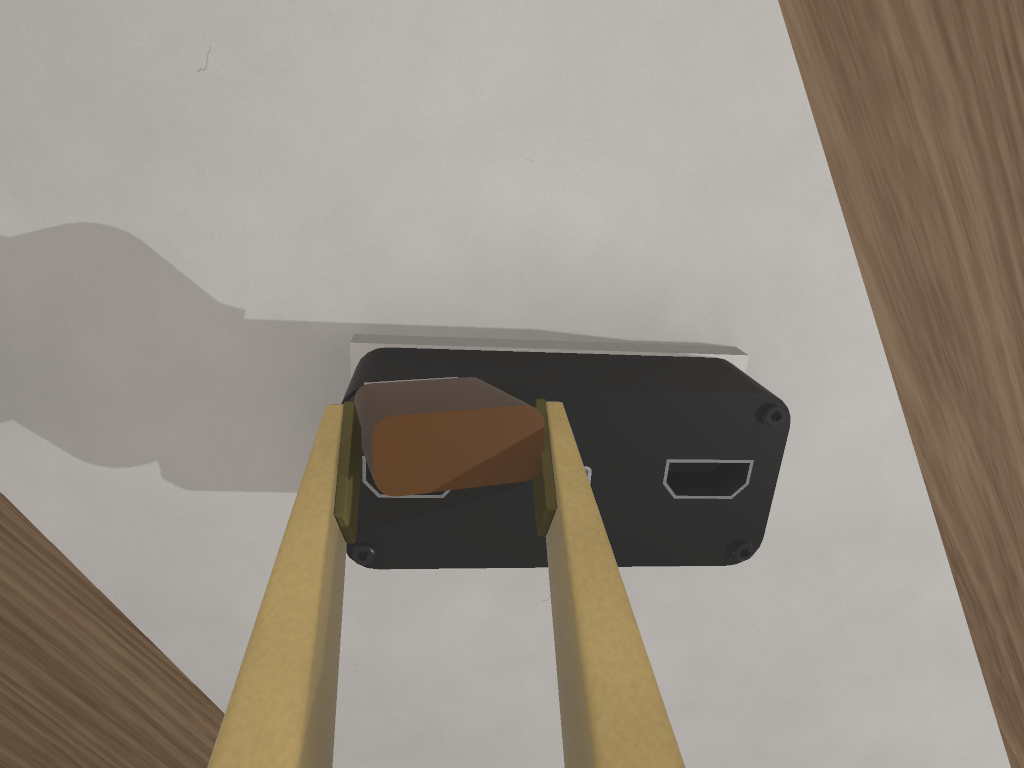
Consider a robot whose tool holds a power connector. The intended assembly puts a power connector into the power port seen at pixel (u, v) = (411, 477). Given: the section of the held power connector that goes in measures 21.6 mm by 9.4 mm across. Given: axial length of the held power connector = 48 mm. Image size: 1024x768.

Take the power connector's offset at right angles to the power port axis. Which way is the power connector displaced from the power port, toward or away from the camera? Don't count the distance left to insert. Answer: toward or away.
toward

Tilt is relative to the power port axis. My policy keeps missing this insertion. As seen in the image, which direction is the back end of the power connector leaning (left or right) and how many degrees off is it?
Right, 11 degrees

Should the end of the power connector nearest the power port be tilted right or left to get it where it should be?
right

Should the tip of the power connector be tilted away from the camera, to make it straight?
No

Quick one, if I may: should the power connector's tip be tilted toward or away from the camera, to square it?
Toward

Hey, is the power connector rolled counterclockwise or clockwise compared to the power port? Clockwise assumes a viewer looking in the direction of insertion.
counterclockwise

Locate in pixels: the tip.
(412, 399)

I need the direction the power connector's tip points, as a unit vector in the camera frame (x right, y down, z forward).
[-0.32, -0.14, 0.94]

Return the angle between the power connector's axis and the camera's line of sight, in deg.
14 deg

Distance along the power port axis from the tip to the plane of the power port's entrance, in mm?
3.3 mm

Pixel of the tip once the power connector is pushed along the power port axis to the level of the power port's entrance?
(412, 394)
